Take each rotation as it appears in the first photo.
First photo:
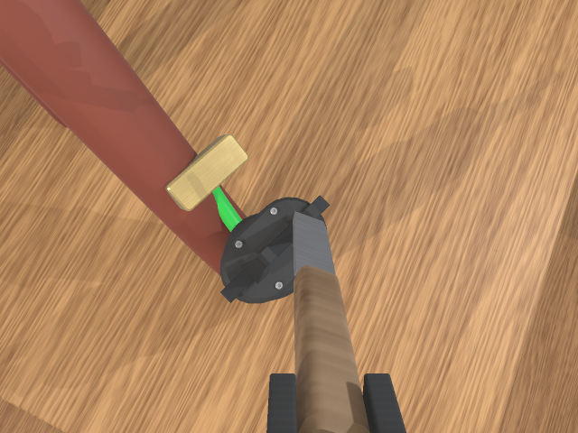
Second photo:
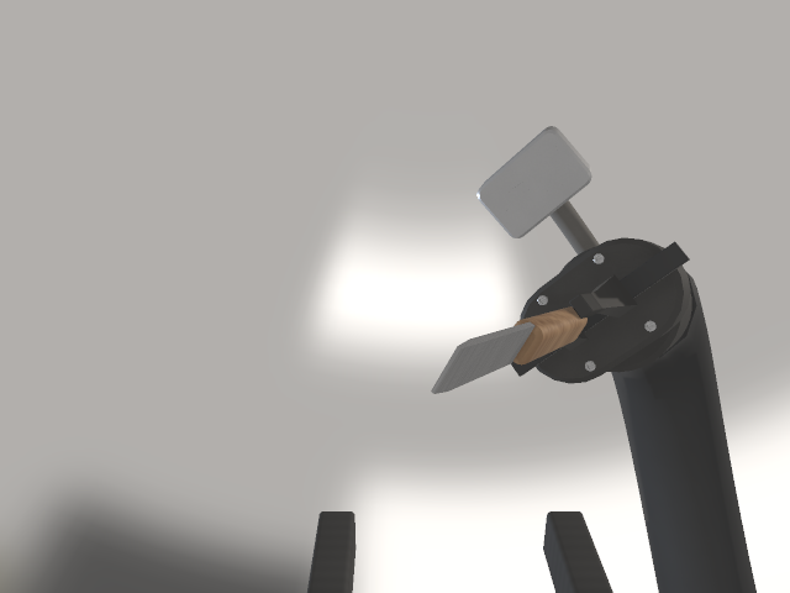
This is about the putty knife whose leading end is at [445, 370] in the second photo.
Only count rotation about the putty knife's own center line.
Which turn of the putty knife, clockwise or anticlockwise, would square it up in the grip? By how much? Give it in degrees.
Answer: Anticlockwise, 21°
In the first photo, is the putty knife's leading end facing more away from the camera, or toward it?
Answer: Away
